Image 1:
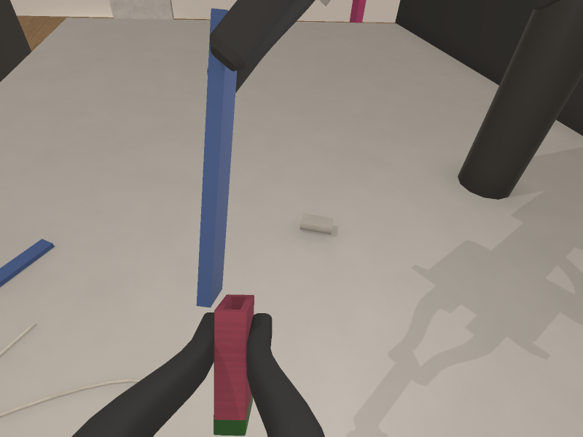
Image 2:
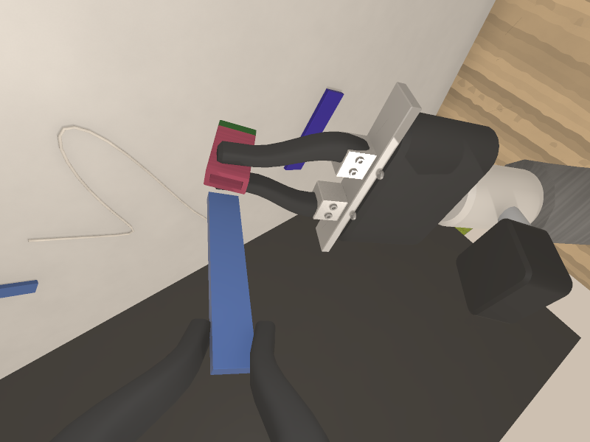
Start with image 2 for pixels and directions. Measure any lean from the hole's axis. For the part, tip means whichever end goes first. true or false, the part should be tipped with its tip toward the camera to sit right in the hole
true
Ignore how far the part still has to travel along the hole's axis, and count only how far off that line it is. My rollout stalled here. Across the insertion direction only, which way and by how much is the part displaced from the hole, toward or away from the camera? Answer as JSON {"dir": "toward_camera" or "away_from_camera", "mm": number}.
{"dir": "away_from_camera", "mm": 9.2}
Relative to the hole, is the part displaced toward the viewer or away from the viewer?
Away from the viewer
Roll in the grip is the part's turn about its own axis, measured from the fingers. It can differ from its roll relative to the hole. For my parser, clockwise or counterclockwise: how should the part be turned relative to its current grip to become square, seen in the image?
counterclockwise
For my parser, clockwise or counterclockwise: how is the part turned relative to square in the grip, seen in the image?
clockwise
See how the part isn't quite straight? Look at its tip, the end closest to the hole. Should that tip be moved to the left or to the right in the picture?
Right
